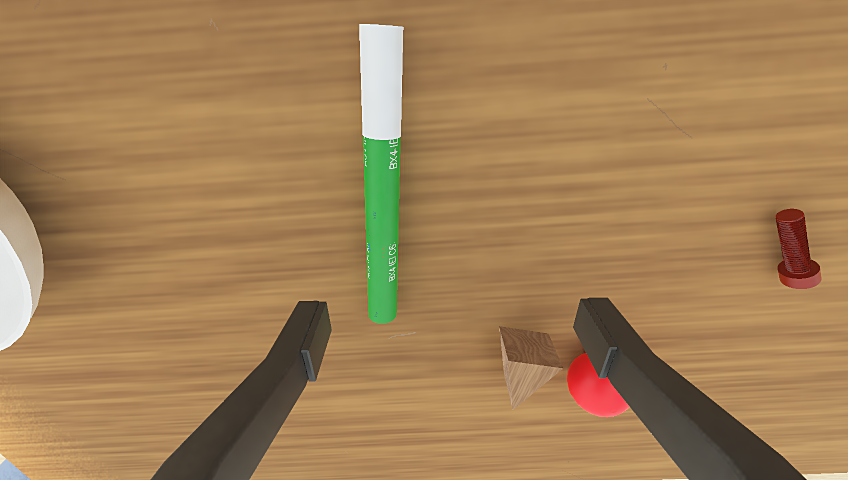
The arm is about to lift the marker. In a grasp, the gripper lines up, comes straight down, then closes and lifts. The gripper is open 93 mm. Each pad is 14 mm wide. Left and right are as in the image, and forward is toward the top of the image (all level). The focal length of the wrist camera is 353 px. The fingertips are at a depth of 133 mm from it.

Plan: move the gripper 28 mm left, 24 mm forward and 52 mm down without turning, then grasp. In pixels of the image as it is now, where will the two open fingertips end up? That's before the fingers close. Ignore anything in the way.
[288, 201] and [486, 198]

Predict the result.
It's held firmly, and lifts cleanly.

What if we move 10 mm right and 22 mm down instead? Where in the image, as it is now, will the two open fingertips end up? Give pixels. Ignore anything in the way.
[365, 281] and [581, 278]

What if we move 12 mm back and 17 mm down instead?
[342, 309] and [555, 306]

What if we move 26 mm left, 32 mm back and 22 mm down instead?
[293, 335] and [489, 333]

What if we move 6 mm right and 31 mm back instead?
[352, 370] and [573, 368]

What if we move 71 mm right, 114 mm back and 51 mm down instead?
[477, 393] and [617, 391]
